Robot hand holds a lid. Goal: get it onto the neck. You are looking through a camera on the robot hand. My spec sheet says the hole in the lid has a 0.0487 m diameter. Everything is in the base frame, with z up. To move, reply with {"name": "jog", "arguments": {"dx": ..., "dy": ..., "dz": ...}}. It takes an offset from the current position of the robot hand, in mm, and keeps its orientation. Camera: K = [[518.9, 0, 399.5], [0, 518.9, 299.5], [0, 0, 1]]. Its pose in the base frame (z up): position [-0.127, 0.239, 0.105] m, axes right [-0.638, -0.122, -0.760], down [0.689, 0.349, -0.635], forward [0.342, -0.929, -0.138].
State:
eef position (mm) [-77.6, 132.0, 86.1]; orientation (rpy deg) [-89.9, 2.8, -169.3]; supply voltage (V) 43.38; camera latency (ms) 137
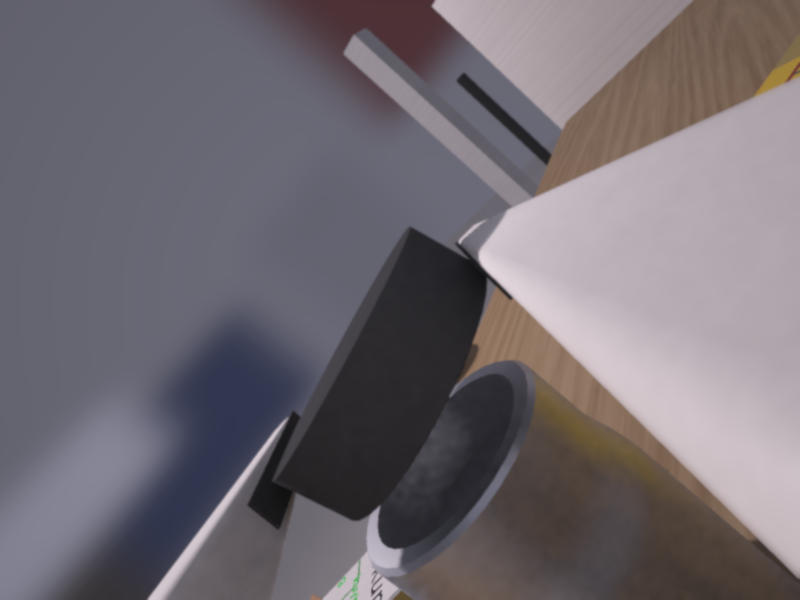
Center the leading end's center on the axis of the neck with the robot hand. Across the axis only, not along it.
{"name": "jog", "arguments": {"dx": 5.4, "dy": 4.4, "dz": 0.0}}
